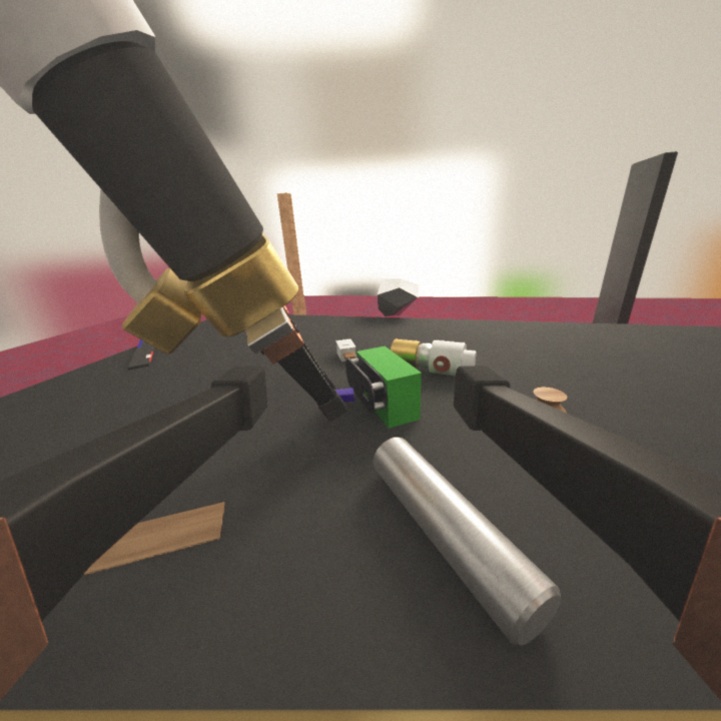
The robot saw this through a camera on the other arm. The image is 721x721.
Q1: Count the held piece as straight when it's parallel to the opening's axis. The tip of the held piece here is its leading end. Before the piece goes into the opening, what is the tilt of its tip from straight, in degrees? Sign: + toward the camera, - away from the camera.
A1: +13°

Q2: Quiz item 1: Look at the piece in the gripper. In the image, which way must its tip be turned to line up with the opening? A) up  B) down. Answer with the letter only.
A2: A

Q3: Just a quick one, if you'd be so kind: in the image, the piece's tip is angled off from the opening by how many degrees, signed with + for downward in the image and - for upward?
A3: +7°

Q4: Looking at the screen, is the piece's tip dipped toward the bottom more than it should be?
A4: Yes
